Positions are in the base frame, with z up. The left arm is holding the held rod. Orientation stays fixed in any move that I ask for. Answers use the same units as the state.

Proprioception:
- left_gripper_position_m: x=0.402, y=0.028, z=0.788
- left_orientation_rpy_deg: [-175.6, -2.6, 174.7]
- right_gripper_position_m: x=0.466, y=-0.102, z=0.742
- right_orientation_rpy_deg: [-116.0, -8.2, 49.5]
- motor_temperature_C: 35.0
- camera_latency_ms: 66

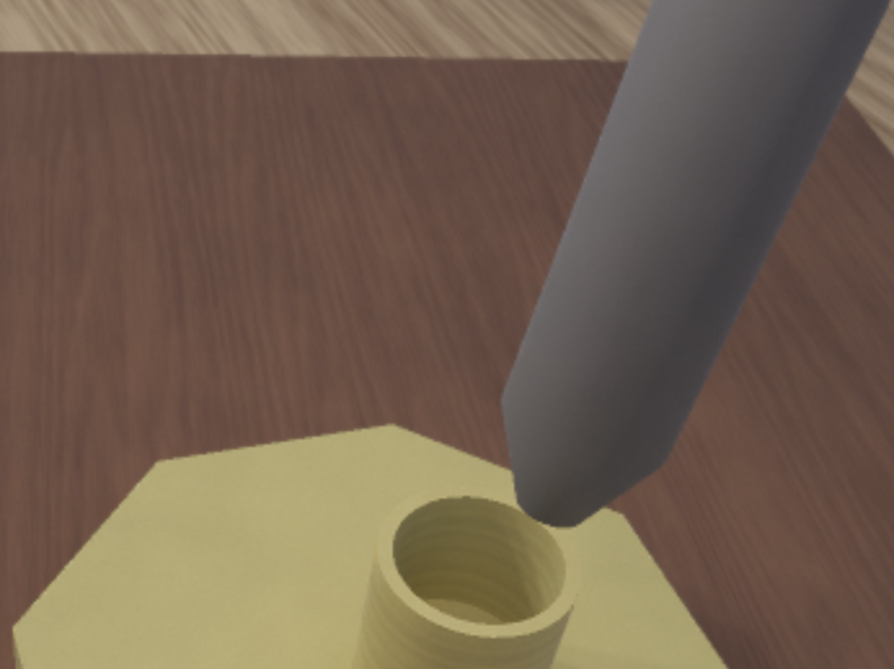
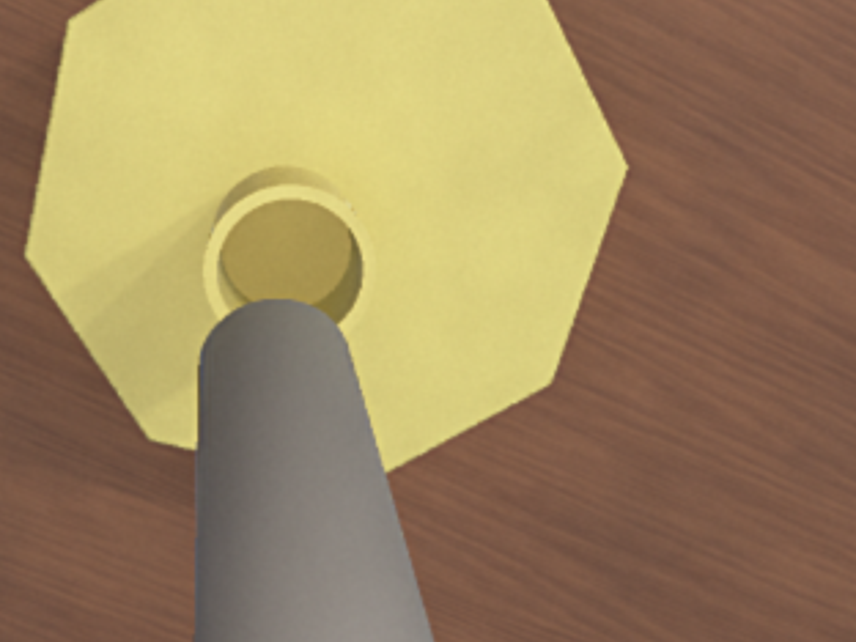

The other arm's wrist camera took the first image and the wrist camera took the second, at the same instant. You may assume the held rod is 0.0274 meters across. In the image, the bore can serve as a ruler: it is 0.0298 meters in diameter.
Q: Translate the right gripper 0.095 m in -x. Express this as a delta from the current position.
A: x=-0.095, y=0.000, z=0.000
